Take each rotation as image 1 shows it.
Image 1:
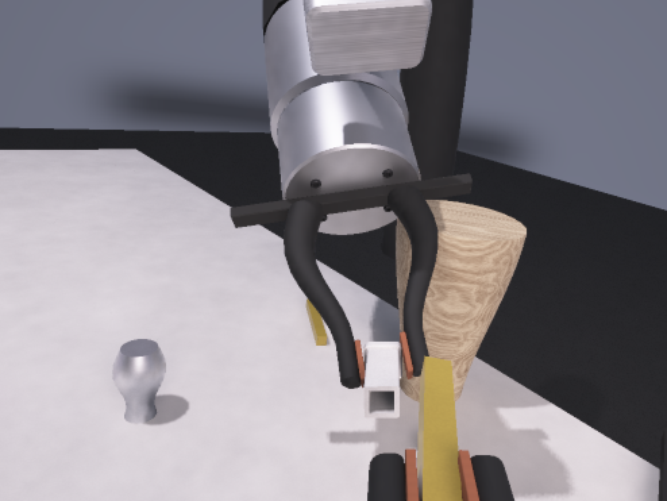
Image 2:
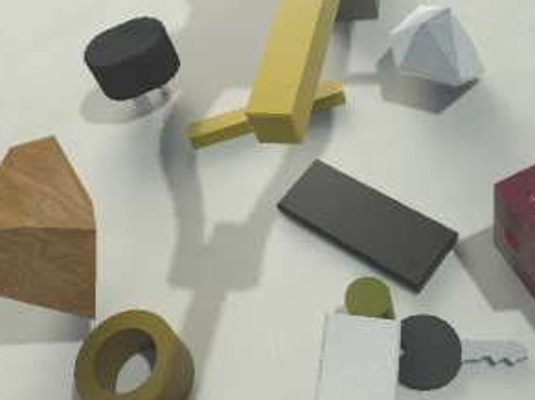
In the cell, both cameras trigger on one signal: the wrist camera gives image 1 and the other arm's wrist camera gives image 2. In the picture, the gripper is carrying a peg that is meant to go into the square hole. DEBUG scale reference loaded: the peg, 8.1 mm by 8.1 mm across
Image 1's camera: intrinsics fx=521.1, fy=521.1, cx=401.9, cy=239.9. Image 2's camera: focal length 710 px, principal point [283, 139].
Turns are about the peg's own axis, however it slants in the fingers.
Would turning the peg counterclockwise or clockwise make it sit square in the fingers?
Counterclockwise
